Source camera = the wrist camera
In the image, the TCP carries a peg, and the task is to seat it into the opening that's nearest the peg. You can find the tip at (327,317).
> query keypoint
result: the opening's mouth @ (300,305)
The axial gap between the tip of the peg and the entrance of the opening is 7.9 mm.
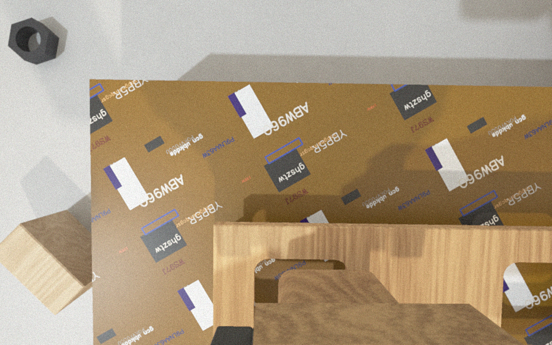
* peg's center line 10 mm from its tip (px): (332,333)
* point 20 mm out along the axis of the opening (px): (305,335)
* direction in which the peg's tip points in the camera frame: [-0.03, -0.06, 1.00]
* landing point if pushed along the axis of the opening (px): (323,306)
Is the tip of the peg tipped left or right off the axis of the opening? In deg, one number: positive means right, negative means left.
-1
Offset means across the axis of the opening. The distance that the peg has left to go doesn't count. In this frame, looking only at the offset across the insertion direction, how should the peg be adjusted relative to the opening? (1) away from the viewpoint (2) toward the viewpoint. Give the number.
2
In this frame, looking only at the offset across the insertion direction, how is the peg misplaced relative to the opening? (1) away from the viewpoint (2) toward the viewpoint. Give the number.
1
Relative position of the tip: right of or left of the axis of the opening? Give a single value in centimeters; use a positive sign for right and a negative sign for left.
0.72
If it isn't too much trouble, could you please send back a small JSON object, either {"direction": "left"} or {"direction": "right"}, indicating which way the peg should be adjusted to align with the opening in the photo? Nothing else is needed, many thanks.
{"direction": "left"}
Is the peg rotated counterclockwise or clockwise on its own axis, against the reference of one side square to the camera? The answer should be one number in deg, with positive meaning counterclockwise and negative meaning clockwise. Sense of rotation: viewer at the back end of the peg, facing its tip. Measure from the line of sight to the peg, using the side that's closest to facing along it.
-21
